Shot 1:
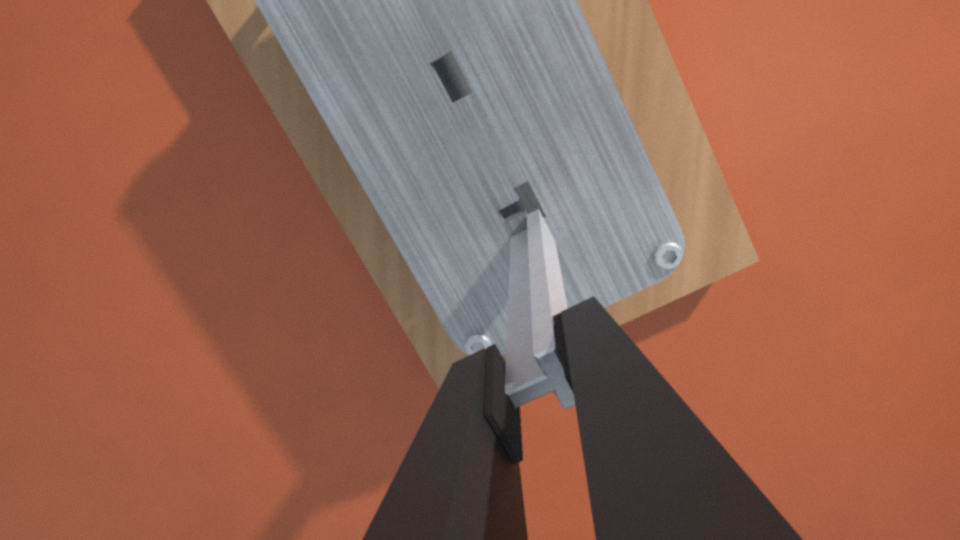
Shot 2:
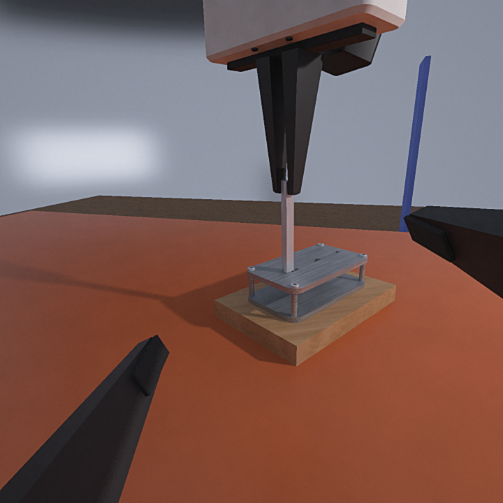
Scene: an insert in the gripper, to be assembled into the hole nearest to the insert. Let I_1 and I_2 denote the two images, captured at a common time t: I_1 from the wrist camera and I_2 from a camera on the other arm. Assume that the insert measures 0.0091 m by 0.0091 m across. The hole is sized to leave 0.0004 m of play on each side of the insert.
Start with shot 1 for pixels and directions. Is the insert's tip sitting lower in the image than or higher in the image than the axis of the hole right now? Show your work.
Tip at [530, 233], hole at [518, 208]
Gap along the axis ≈ 0.2 mm
Pushed straight in, it lands at [530, 232]
Its miss has a component of 24.6 px toward the bottom of the picture
Scale that way ≈ 4.04 px/mm
Offset = 24.6 / 4.04 = 6.1 mm
=> lower
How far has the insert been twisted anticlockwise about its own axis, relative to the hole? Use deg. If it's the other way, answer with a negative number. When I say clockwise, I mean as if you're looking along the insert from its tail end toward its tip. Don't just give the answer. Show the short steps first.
Across its tip, its midline runs from [514, 240] to [545, 225]
Matched to the hole, that would run from [514, 240] to [545, 225]
So it's rolled about 0°
=> 0
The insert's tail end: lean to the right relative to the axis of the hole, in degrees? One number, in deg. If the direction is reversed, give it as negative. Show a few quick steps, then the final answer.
Tip at [530, 233]
50 mm back along its center line: [534, 307]
If it were straight, that would be at [540, 304]
The difference has a component of 5.6 px to the left
At about 5.76 px/mm, that's 5.6 / 5.76 = 1.0 mm
Its tail end leans asin(1.0 / 50) = 1° that way, so its tip points to the right
=> -1
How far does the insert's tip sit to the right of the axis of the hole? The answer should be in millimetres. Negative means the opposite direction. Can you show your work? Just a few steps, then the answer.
Tip at [530, 233], hole at [518, 208]
Gap along the axis ≈ 0.2 mm
Pushed straight in, it lands at [530, 232]
Its miss has a component of 11.7 px to the right
Scale that way ≈ 4.14 px/mm
Offset = 11.7 / 4.14 = 2.8 mm
=> 2.8
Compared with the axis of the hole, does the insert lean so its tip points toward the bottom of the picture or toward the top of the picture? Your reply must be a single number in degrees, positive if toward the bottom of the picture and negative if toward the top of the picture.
-1
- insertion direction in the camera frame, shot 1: [0.03, -0.30, 0.95]
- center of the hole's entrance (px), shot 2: [291, 269]
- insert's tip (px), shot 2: [286, 270]
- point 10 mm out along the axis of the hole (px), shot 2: [292, 258]
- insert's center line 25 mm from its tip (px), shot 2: [286, 244]
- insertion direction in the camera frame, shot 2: [0.02, 0.95, 0.31]
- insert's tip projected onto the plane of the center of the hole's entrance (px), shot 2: [286, 271]
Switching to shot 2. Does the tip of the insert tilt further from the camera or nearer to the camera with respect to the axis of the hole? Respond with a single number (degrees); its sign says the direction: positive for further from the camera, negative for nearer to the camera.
-1
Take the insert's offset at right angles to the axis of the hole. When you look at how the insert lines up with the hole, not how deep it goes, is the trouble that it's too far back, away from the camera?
No
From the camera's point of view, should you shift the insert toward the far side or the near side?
The far side
